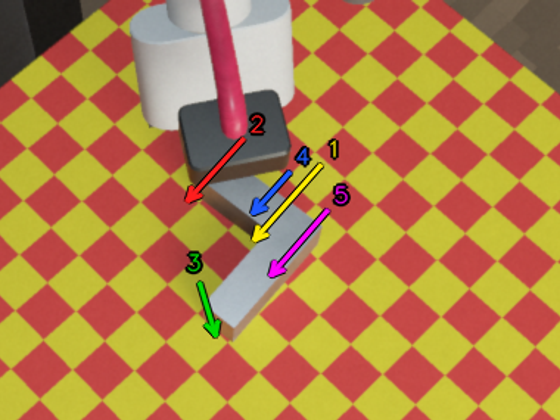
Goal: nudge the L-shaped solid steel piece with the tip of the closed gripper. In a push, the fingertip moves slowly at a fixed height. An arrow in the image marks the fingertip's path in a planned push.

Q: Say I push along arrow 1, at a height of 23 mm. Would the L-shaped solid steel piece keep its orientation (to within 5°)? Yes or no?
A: Yes
